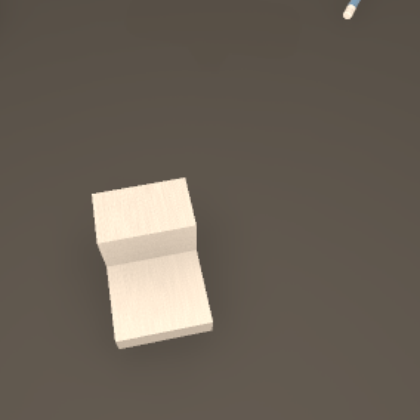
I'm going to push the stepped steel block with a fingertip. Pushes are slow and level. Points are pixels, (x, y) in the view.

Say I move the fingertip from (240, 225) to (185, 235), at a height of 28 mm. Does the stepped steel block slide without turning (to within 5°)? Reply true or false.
true
